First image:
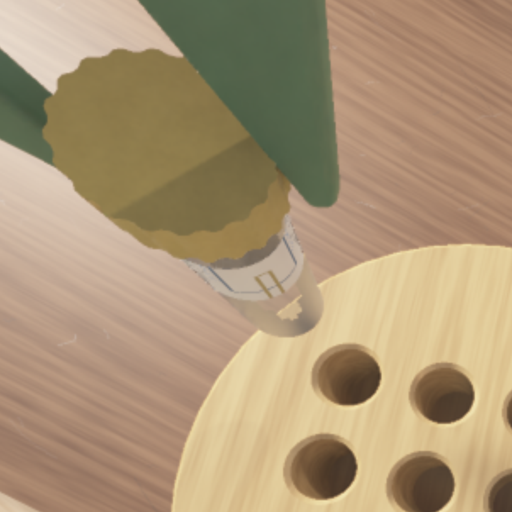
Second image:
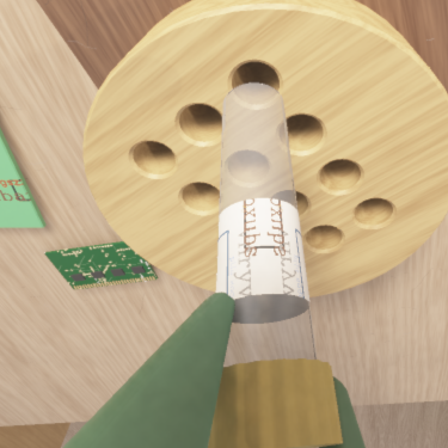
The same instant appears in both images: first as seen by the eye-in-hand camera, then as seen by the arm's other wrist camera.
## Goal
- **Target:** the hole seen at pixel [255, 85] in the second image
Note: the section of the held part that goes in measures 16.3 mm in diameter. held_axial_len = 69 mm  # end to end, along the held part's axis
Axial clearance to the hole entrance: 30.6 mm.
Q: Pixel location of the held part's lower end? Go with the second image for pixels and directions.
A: [253, 103]

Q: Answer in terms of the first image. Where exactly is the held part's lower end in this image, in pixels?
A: [284, 303]

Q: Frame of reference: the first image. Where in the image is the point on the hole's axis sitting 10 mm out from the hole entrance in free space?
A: [336, 365]

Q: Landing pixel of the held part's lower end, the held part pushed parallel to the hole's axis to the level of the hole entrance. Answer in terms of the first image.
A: [331, 346]

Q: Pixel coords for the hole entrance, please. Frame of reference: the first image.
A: [348, 376]

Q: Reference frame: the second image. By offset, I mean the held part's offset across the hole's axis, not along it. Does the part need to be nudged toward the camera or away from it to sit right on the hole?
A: Away from it

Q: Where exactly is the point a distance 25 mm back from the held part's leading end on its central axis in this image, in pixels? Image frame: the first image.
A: [260, 269]

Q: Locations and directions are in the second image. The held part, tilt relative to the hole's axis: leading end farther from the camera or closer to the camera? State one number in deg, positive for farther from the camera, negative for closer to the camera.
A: -14

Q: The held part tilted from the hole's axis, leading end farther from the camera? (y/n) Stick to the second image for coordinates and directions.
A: no

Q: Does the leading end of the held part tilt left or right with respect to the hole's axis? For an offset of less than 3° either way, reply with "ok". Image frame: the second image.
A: left

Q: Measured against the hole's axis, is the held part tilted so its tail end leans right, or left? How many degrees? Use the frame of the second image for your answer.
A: 7° right

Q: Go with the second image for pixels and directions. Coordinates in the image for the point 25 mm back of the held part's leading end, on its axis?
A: [257, 182]

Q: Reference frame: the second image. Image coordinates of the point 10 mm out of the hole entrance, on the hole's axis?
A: [253, 99]

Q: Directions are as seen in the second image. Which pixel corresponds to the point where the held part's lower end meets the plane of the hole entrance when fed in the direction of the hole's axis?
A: [259, 59]
